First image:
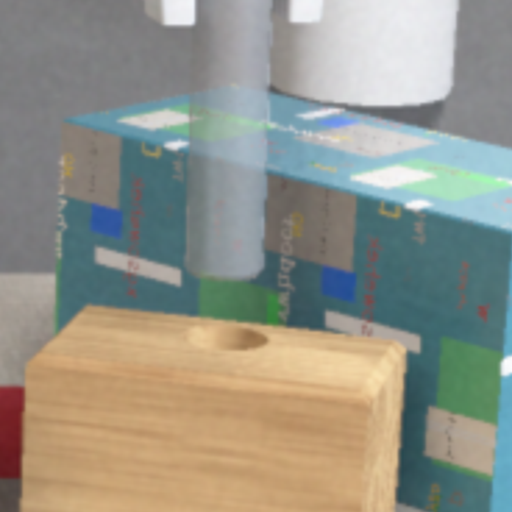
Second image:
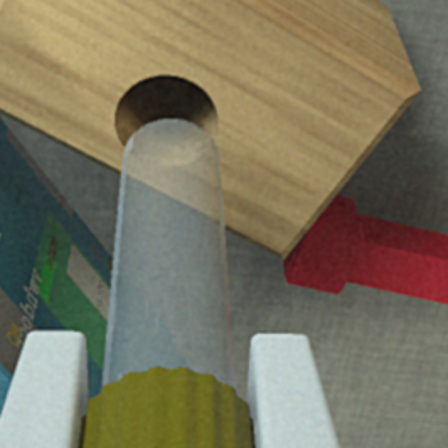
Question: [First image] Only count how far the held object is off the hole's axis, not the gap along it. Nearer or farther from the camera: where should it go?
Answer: farther

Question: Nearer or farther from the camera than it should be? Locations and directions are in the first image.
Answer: nearer

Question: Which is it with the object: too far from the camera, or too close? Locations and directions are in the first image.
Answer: Too close to the camera, 1.1 mm.

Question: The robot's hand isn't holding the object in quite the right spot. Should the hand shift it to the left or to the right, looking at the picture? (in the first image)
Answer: It should shift it to the right.

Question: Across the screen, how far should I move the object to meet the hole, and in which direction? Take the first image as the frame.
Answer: 0.9 mm to the right
